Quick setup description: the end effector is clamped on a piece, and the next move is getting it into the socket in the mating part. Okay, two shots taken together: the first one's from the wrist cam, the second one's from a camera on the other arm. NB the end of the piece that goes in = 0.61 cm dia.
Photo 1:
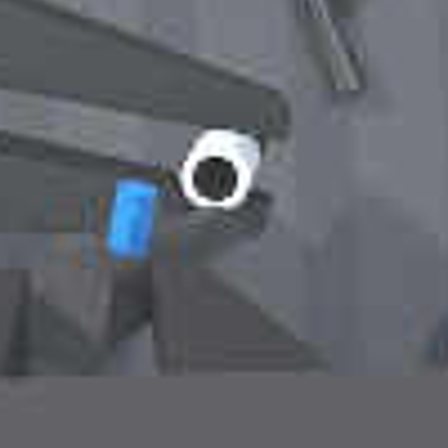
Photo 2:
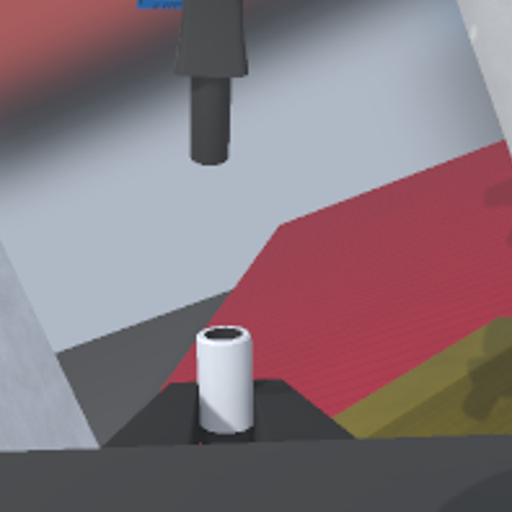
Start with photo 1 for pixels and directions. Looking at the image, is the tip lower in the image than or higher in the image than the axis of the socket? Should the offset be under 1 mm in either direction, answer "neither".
neither

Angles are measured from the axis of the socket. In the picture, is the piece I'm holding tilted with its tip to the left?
No

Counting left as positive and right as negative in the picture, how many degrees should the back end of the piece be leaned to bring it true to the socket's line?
-17°

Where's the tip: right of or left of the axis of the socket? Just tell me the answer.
Right
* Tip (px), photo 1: (218, 230)
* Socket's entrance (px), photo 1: (215, 178)
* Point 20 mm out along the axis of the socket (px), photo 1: (197, 215)
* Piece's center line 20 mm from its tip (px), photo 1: (140, 273)
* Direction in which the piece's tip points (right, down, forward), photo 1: [0.50, -0.20, 0.84]
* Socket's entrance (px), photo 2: (223, 333)
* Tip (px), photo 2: (209, 157)
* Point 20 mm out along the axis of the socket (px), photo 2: (218, 212)
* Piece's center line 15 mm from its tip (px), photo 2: (211, 63)
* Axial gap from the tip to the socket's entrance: 28.1 mm
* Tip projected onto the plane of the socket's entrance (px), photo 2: (216, 327)
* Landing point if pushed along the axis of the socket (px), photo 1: (241, 176)

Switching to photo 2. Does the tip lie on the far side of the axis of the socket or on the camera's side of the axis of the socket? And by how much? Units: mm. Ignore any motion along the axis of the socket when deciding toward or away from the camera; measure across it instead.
3.3 mm to the far side

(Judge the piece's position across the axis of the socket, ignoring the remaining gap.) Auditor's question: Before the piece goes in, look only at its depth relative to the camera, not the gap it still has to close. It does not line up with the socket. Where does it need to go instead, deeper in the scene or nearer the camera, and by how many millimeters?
Nearer the camera, 3.3 mm
